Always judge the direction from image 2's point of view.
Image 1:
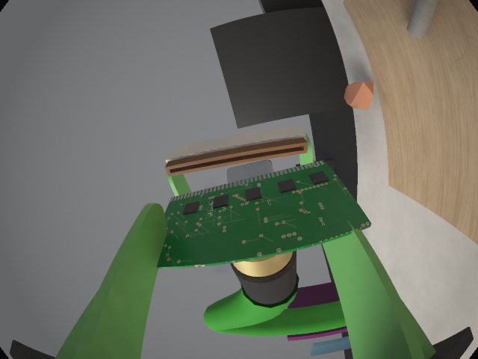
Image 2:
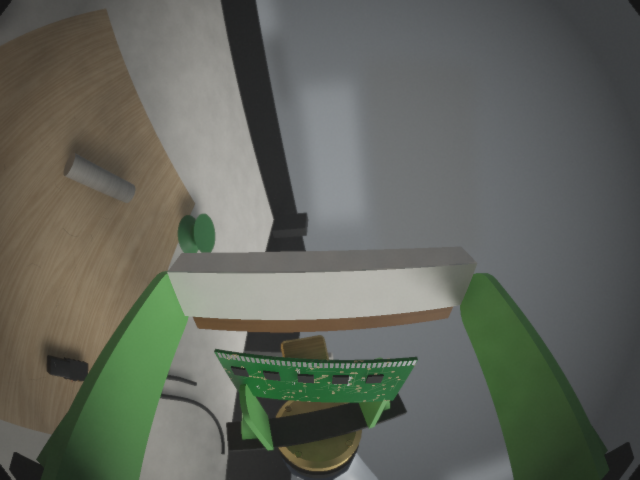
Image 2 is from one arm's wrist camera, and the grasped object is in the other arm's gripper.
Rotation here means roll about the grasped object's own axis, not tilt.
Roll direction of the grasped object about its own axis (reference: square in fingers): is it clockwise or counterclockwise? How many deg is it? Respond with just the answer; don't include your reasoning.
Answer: clockwise, 16°

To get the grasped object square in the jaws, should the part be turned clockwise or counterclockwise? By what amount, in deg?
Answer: counterclockwise, 16°
